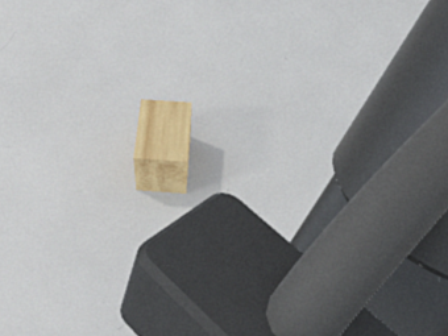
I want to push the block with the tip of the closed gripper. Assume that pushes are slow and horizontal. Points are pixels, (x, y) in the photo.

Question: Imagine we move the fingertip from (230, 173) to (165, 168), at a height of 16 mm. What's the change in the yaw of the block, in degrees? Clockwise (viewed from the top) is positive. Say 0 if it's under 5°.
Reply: 40
